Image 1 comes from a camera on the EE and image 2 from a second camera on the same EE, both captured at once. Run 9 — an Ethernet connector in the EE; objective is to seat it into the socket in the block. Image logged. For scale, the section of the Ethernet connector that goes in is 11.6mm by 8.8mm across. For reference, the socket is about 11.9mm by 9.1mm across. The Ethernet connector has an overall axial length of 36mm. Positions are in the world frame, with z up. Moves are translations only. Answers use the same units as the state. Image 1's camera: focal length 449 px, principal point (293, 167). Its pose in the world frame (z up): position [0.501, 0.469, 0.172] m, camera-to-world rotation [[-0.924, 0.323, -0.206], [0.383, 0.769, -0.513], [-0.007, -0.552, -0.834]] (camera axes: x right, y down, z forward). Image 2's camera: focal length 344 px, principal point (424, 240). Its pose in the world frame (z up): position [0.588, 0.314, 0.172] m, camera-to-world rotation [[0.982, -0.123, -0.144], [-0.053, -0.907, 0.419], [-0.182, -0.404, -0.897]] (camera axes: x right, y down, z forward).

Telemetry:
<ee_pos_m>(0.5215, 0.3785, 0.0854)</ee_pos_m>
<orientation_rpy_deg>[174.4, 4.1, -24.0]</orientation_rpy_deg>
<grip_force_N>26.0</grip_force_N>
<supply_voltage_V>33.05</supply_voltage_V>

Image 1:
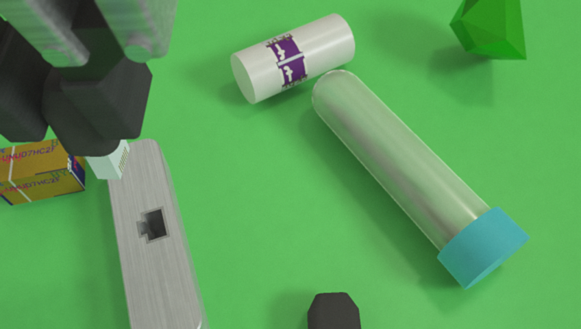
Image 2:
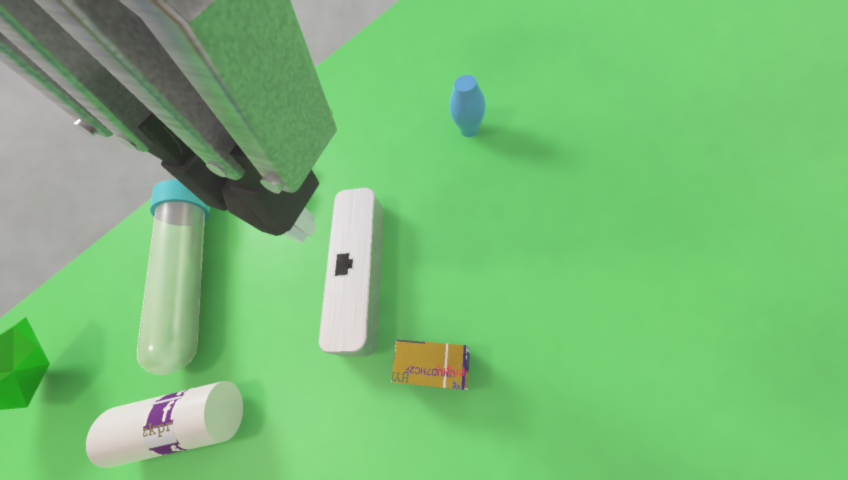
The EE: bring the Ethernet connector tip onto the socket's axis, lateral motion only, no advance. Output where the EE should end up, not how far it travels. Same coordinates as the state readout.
(0.5203, 0.3785, 0.0854)
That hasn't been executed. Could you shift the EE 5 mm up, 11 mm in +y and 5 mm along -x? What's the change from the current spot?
(-0.0050, 0.0110, 0.0050)
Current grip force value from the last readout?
26.0 N
